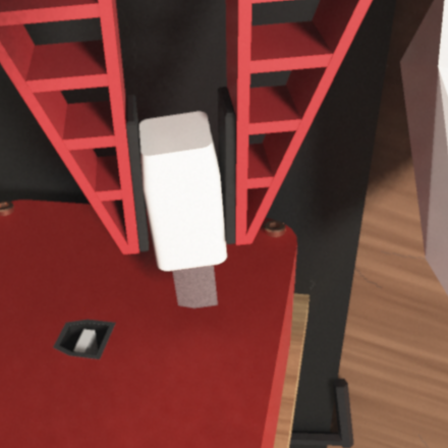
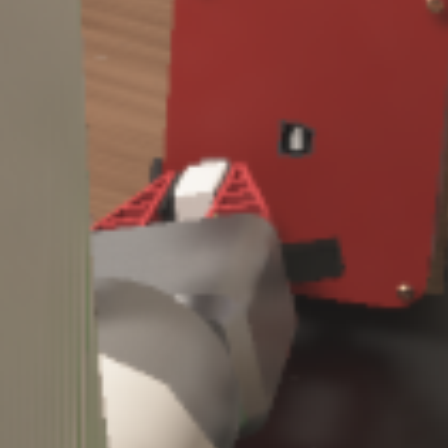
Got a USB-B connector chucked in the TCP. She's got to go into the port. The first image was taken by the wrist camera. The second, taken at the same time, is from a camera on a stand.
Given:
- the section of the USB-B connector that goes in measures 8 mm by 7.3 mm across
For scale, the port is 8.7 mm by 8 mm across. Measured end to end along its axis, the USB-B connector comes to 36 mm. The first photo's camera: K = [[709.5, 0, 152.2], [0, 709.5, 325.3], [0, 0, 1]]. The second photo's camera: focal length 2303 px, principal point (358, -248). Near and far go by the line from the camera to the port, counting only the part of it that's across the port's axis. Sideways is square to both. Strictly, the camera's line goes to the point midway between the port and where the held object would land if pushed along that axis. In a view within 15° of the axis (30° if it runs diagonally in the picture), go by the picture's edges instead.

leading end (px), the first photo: (196, 293)
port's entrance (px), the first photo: (83, 337)
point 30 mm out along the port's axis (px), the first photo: (58, 203)
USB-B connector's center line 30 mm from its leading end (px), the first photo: (178, 164)
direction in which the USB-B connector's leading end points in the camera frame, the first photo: [0.14, 0.65, 0.74]
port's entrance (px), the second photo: (296, 139)
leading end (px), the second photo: (217, 171)
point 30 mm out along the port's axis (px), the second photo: (277, 187)
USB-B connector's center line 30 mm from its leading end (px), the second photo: (200, 204)
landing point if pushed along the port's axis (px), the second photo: (221, 162)
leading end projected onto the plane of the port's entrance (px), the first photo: (197, 316)

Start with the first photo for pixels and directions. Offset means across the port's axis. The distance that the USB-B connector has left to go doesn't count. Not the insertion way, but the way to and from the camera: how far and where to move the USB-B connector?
2.5 mm closer to the camera

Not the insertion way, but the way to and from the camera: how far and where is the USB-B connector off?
2.5 mm too far from the camera

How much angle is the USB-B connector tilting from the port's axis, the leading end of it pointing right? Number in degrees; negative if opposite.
4.4

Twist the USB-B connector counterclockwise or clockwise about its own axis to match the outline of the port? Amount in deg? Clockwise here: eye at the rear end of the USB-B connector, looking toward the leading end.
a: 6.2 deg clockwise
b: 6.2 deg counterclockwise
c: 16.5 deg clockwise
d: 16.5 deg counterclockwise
c

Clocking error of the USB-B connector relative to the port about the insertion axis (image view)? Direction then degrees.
CCW 16.5 deg

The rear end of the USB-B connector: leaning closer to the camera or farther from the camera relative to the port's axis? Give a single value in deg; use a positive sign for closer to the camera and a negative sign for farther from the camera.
7.3

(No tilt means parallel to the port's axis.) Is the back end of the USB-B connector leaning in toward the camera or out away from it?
toward
